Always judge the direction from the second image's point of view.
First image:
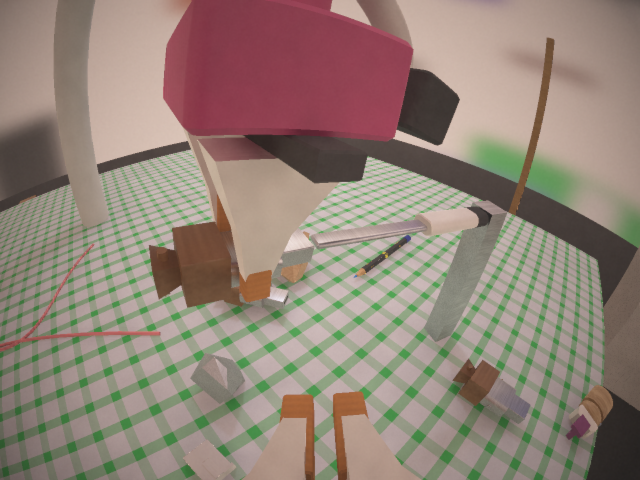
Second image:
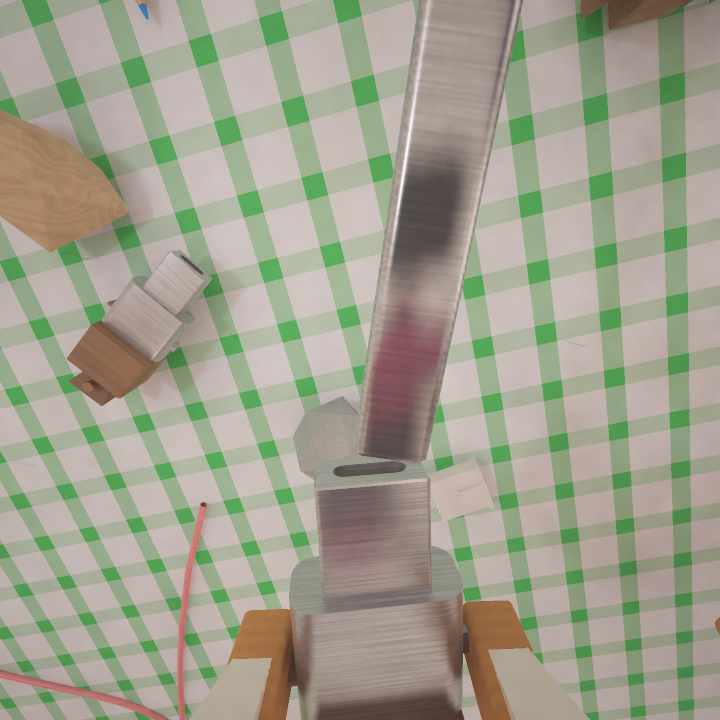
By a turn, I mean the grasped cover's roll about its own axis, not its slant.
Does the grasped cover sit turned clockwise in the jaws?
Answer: No
